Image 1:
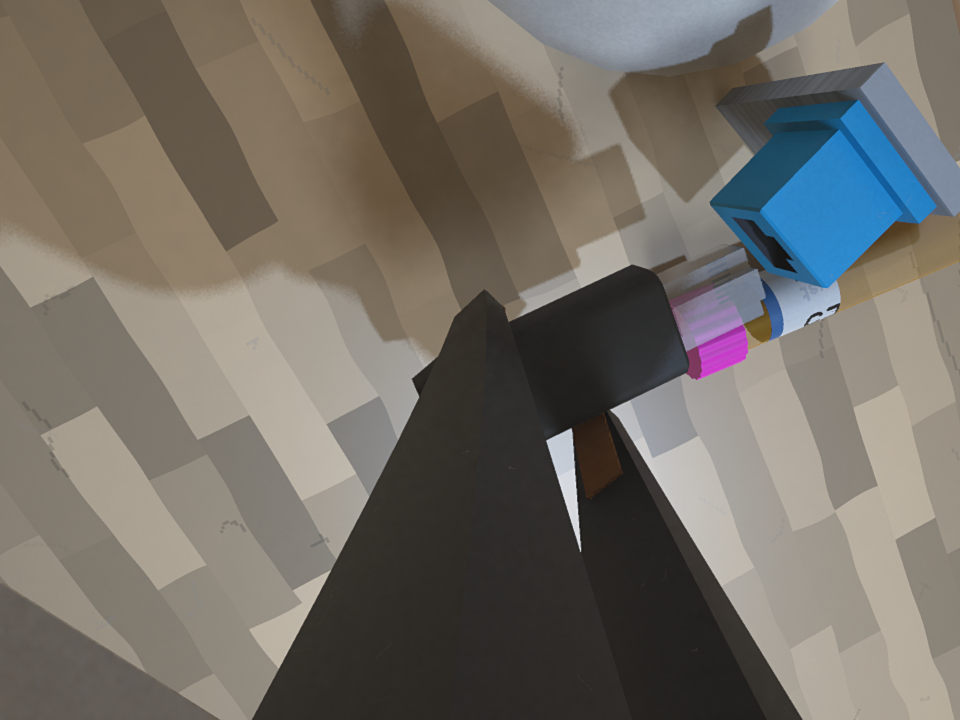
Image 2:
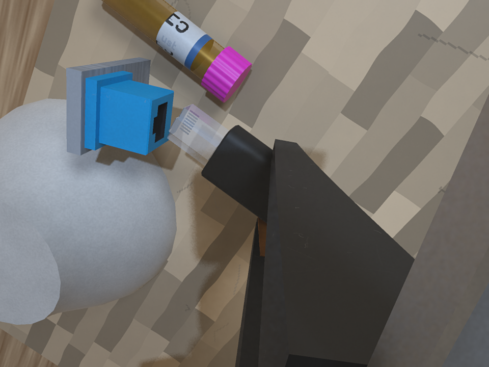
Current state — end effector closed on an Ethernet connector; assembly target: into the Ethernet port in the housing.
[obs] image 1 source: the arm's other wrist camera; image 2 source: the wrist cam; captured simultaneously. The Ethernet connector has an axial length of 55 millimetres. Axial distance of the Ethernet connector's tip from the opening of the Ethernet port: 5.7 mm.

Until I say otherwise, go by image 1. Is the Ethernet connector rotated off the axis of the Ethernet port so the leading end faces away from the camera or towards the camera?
Away
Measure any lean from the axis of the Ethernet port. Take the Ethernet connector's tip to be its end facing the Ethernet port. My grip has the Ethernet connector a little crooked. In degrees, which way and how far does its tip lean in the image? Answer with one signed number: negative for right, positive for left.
-19.1°
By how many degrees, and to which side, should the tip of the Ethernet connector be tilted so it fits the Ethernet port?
19.1° to the left
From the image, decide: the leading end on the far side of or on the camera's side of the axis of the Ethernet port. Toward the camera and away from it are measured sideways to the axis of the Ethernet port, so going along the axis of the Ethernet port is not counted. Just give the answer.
Far side
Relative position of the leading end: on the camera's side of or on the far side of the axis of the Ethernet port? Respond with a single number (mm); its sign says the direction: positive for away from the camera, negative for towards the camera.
1.3
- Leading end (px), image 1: (744, 277)
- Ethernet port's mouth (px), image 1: (764, 244)
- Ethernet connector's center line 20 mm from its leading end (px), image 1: (634, 330)
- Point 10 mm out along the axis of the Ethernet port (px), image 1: (719, 290)
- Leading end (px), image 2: (179, 120)
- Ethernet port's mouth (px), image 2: (161, 122)
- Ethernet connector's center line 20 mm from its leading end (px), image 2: (231, 158)
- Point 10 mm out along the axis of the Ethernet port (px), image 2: (191, 129)
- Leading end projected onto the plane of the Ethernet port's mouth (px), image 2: (162, 116)
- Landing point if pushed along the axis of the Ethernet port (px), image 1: (769, 252)
